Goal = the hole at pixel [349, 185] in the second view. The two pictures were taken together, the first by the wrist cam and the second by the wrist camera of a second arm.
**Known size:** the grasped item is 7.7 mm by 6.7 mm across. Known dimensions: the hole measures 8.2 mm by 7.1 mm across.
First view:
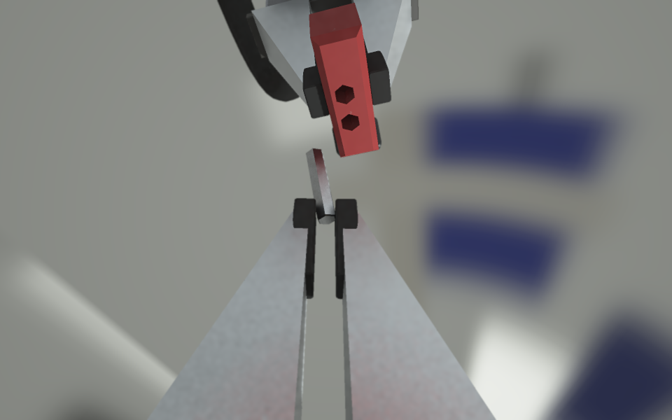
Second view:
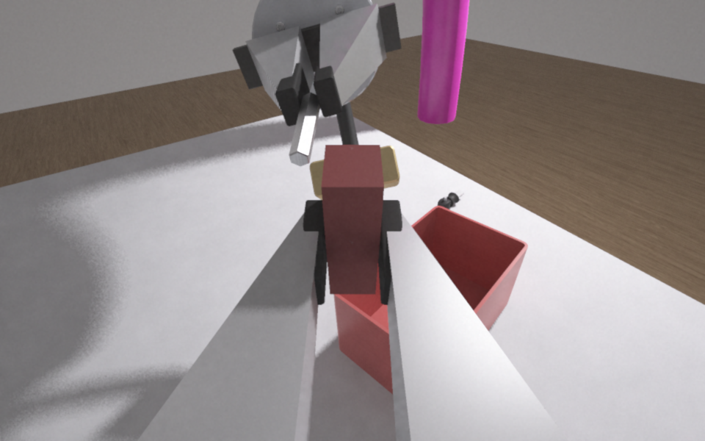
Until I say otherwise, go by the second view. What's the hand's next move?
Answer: Tilt the grasped item's tail end 3° left and 11° to the far side, pivoting on its tip. Shift the grasped item 0.018 m right and 0.007 m to the far side. Then slide it straight in.
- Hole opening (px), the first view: [350, 122]
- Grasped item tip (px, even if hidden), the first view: [314, 153]
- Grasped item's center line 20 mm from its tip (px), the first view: [321, 191]
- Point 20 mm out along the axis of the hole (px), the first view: [355, 154]
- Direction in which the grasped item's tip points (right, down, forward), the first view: [-0.18, -0.84, 0.51]
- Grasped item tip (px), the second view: [299, 159]
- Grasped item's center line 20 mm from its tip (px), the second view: [307, 121]
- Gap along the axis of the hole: 0.002 m
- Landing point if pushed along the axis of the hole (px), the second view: [298, 163]
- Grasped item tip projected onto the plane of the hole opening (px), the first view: [314, 149]
